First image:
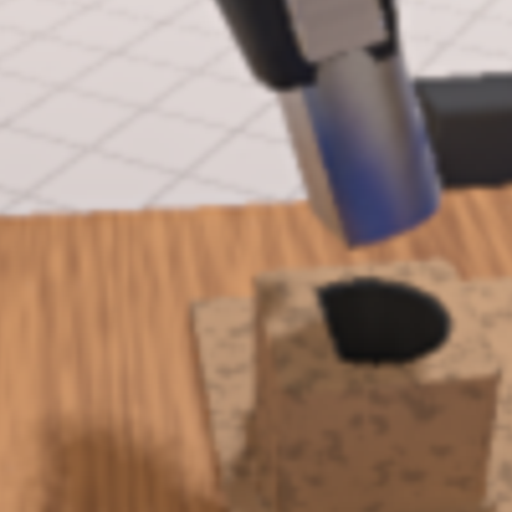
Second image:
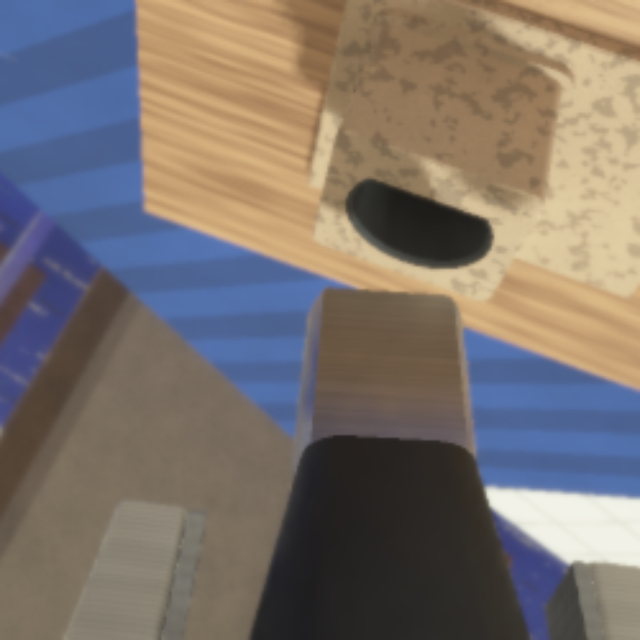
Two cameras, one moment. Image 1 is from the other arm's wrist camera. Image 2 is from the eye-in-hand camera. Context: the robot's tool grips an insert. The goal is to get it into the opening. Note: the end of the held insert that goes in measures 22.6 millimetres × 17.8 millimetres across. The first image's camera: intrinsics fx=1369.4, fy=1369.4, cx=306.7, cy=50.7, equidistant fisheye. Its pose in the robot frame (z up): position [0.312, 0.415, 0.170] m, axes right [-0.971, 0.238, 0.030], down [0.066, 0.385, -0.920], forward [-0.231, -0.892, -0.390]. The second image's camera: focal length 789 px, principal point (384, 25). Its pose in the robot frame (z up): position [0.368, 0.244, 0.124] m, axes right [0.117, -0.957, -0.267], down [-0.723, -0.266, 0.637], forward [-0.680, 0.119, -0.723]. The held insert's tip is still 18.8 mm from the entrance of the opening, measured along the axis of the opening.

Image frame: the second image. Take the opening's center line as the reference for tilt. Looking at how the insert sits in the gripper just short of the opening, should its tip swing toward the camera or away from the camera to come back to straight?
Its tip should swing 15° toward the camera.

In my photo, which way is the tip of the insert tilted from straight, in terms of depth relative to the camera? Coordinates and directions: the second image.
Away from the camera

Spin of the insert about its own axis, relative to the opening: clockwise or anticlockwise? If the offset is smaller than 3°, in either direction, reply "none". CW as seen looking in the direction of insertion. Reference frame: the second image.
Anticlockwise

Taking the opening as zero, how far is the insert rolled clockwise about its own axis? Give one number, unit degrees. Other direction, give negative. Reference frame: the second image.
-7

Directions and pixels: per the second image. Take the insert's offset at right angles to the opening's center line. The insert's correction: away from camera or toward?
Away from the camera.

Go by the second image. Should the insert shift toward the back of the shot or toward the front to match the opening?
Toward the back

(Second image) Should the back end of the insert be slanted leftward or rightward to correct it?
It should be slanted leftward.

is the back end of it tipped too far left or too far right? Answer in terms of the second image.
right
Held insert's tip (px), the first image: (370, 219)
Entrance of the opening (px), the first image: (373, 320)
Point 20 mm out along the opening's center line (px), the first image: (380, 209)
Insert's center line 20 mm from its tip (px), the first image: (334, 94)
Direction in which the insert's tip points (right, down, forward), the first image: [0.27, 0.94, 0.22]
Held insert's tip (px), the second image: (384, 320)
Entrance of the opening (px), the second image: (417, 223)
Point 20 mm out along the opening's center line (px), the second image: (385, 335)
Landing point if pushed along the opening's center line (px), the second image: (415, 216)
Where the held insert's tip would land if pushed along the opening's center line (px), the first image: (363, 323)

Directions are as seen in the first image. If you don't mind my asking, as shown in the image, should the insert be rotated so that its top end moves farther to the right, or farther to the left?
Its top end should move 18° farther to the right.
